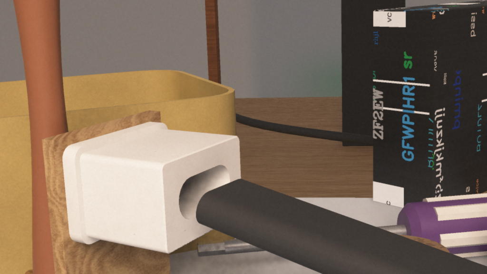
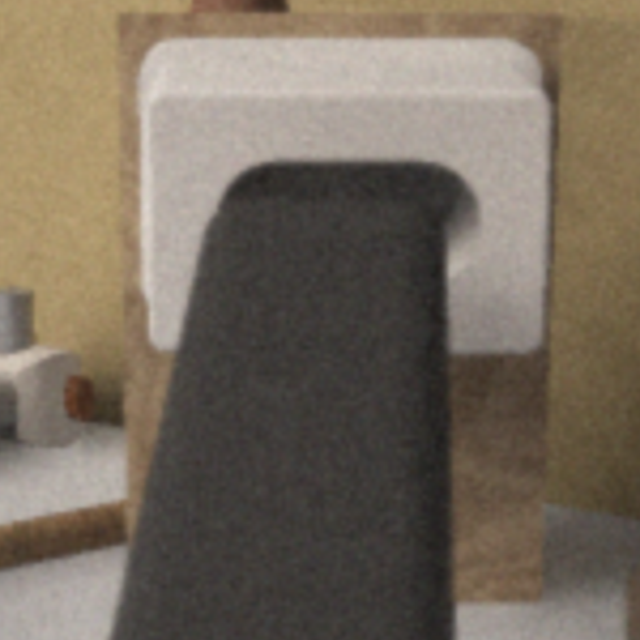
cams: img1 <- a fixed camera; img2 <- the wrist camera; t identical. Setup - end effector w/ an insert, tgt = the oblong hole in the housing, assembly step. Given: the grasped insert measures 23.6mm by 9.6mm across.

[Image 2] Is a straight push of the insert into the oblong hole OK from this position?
No. Swing the insert's tail end 3° to the right and 10° toward the top of the picture, pivoting on its leading end. Shift the insert 3 mm to the right and 1 mm toward the top of the picture. Then guide it straight in.
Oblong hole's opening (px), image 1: [205, 191]
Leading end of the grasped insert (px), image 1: [221, 200]
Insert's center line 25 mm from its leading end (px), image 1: [297, 229]
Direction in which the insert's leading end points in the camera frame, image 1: [-0.82, -0.26, 0.52]
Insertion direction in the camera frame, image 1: [-0.85, -0.08, 0.52]
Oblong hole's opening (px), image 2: [348, 223]
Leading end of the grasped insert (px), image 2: [324, 248]
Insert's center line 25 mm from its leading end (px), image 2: [314, 344]
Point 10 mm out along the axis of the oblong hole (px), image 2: [351, 240]
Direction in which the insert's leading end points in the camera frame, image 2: [0.06, -0.49, 0.87]
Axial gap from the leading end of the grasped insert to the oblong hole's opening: 7 mm
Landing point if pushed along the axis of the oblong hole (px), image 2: [322, 236]
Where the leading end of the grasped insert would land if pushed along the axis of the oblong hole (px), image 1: [200, 197]
